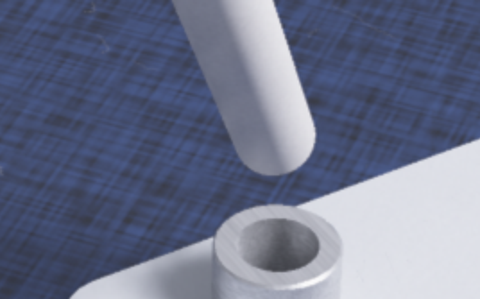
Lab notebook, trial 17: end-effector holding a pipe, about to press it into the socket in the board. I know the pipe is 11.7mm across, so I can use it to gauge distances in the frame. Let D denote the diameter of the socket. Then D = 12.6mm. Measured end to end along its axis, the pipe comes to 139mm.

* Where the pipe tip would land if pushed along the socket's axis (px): (271, 239)
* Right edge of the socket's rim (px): (319, 246)
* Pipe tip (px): (274, 136)
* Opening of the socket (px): (277, 244)
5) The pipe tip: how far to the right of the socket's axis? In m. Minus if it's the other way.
-0.0009
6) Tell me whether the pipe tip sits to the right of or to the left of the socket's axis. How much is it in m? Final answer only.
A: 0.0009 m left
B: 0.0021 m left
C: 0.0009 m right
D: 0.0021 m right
A
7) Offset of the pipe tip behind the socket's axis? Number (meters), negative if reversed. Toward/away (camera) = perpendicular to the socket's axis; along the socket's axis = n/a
0.0011
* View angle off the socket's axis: 50°
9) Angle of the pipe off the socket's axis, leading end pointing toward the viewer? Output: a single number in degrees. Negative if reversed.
-33
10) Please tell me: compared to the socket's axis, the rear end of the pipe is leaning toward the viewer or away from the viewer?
Toward
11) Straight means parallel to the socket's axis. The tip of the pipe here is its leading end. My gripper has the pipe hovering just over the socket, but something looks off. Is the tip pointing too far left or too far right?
Too far right.
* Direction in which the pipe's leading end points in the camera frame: [0.11, 0.19, 0.98]
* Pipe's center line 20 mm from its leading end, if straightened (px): (277, 19)
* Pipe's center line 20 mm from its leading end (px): (255, 85)
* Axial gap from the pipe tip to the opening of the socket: 0.0190 m
